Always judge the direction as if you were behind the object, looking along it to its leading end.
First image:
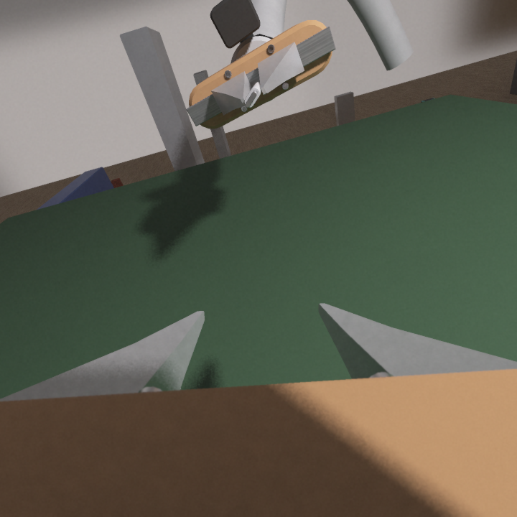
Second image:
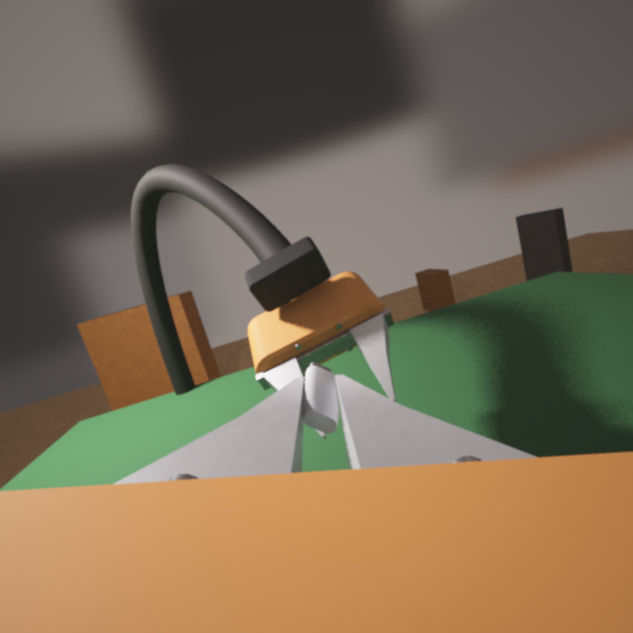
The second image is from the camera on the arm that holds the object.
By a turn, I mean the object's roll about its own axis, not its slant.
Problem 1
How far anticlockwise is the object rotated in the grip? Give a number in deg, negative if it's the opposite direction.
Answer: -28
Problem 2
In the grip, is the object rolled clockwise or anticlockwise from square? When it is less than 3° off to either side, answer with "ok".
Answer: clockwise
